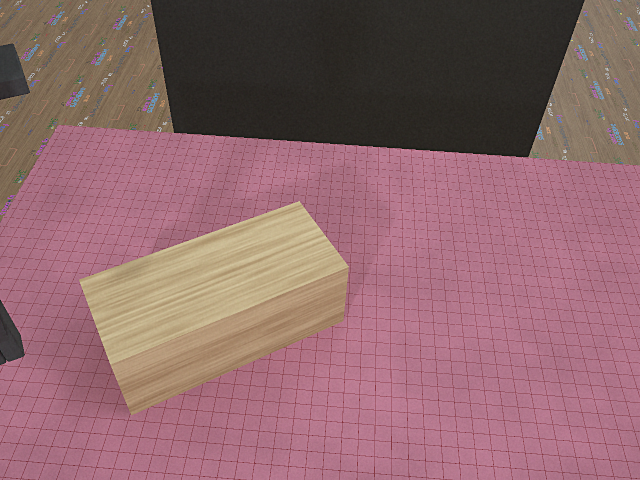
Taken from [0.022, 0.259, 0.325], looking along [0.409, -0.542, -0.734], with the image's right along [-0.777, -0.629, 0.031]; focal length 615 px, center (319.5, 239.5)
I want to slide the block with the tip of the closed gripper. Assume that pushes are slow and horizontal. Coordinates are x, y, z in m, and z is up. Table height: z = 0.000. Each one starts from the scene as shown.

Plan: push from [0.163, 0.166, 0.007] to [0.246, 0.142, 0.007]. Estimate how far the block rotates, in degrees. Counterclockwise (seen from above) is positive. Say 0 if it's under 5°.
-47

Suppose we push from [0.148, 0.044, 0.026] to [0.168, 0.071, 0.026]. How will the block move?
It slides along with almost no turn.
